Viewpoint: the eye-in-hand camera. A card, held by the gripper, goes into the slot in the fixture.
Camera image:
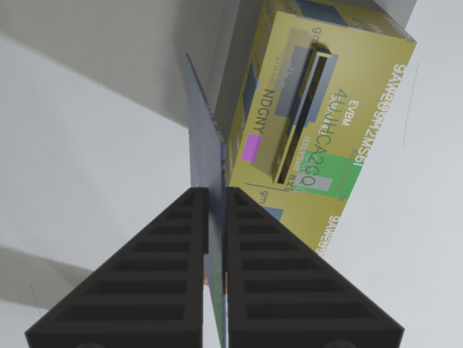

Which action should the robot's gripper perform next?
Swing the card's rear end 8 degrees left and 7 degrees away from the camera, pivoting on its tip. Roll it 12 degrees clockwise, as seen from its rear end. Shift the card 41.4 mm right and 11.6 mm away from the camera. Then guide it straight in.
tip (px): (189, 128)
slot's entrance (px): (300, 125)
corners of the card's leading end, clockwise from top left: (185, 56), (188, 56), (193, 191), (190, 191)
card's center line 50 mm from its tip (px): (205, 189)
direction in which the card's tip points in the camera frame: [-0.14, -0.44, 0.89]
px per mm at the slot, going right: 2.6
